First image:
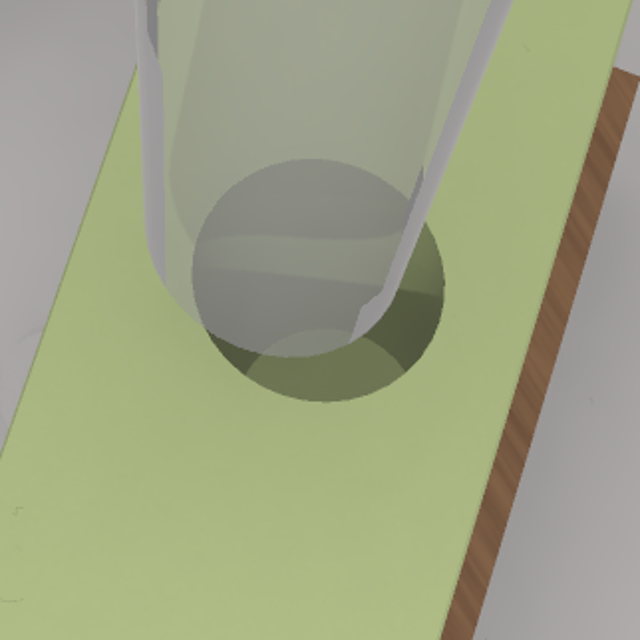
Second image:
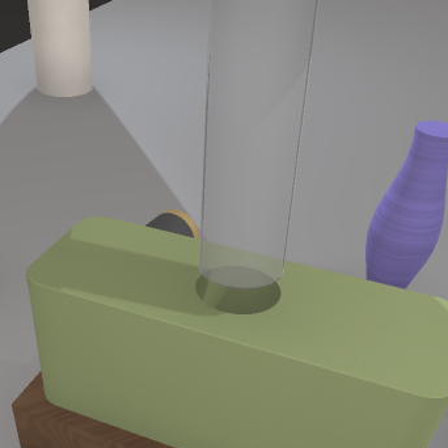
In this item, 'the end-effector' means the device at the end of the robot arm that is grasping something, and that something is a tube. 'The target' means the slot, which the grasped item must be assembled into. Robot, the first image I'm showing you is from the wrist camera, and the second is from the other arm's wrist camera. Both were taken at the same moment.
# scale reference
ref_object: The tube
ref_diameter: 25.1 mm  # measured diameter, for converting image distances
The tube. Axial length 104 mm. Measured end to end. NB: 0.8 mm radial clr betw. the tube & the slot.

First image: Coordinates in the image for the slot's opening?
[320, 279]

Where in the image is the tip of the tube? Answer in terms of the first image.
[277, 239]

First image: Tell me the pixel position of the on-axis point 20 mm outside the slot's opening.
[314, 183]

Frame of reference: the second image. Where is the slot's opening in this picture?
[238, 288]

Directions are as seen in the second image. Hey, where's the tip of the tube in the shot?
[240, 271]

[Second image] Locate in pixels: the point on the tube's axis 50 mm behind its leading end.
[256, 86]

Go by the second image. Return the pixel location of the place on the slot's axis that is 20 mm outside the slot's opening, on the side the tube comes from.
[245, 231]

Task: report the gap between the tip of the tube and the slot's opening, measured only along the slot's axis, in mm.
8.7 mm

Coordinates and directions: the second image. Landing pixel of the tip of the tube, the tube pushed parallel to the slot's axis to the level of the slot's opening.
[237, 296]

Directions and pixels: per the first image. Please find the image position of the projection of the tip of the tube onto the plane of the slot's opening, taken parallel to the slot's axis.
[282, 277]

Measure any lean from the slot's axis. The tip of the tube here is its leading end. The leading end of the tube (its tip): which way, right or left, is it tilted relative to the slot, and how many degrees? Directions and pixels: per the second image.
Right, 3°

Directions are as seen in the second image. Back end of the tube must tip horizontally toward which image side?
Right

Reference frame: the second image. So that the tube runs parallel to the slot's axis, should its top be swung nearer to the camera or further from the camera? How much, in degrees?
Nearer, 8 degrees

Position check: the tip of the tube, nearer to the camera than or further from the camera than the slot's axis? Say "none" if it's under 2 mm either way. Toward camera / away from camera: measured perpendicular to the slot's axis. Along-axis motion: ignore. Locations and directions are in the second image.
Nearer

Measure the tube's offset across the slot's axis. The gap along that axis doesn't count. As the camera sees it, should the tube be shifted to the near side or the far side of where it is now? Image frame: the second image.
the far side
